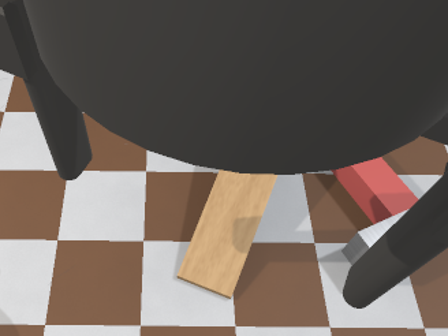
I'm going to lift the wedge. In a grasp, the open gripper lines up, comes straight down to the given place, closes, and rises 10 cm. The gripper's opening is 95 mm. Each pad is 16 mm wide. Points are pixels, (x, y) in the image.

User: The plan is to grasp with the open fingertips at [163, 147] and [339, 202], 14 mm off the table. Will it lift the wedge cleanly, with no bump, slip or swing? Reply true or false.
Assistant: true
